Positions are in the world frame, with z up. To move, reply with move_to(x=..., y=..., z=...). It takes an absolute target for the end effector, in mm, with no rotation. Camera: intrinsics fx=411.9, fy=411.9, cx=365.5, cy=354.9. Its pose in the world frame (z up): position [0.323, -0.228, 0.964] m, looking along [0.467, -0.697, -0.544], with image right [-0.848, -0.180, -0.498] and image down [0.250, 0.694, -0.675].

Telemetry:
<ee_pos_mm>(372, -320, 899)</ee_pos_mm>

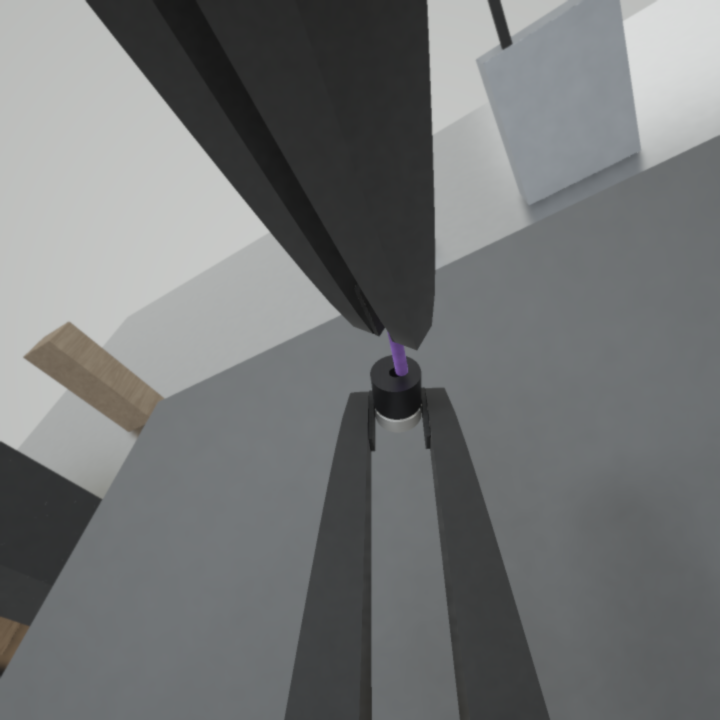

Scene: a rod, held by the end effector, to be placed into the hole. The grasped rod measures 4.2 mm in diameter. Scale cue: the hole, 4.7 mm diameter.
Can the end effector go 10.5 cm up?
move_to(x=372, y=-320, z=1004)
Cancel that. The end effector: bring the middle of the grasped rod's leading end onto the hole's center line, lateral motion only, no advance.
move_to(x=374, y=-321, z=900)
